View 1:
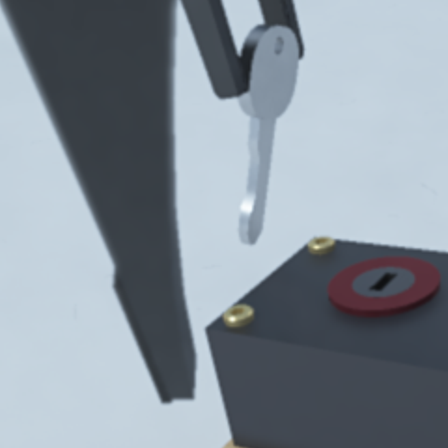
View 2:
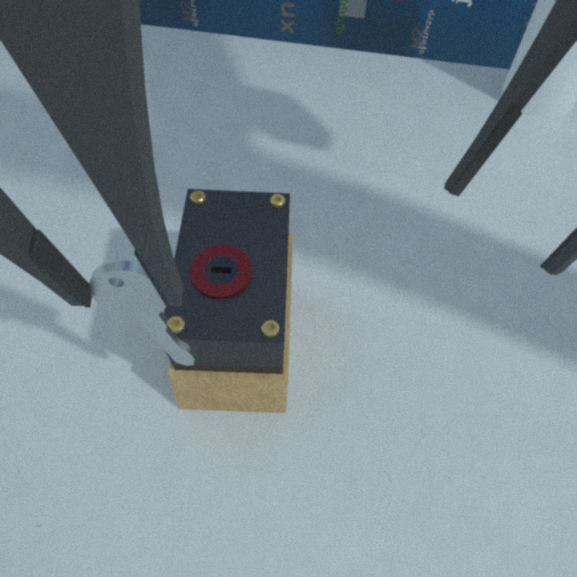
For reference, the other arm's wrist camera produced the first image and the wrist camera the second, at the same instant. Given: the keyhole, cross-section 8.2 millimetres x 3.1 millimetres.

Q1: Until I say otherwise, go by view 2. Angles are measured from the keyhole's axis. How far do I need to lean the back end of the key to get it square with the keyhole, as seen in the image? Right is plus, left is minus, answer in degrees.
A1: 14.2°
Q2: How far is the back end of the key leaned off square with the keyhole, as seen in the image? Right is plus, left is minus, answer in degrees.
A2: -14.2°
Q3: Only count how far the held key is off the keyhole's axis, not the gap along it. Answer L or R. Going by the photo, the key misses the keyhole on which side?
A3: L
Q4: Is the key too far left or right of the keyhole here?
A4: left
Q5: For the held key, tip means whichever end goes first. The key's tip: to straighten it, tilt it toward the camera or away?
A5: Away, by 14.6°.
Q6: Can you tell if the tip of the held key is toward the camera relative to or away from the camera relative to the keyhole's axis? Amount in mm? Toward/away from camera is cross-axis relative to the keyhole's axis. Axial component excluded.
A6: toward, 36 mm
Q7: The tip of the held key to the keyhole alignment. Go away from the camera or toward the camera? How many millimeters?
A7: away, 36 mm
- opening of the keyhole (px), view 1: (383, 282)
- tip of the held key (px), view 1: (248, 243)
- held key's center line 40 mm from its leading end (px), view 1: (268, 71)
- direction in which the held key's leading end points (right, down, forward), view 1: [-0.16, 0.92, 0.36]
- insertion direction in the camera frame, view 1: [0.13, 0.83, 0.54]
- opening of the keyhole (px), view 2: (221, 270)
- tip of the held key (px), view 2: (190, 362)
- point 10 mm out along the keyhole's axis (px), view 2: (218, 255)
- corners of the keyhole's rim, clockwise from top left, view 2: (211, 266), (232, 267), (231, 273), (210, 272)
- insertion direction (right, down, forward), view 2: [-0.03, 0.50, 0.86]
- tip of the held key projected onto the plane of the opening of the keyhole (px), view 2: (191, 363)
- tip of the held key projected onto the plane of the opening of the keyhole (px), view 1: (249, 250)
